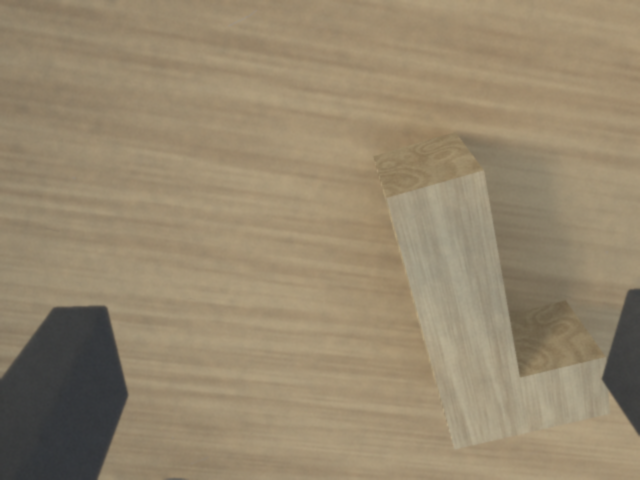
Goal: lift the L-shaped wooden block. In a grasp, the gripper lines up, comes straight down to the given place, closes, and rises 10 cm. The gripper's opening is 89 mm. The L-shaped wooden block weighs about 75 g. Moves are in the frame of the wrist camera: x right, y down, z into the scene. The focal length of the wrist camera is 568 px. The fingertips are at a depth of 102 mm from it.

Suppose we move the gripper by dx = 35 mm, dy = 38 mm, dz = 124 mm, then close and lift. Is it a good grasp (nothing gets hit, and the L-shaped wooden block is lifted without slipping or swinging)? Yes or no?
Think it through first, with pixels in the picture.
Open fingertips: [318, 387] and [542, 379]
Their height above the table: 10 mm
Way in: a finger hits the L-shaped wooden block at [573, 402].
Answer: No
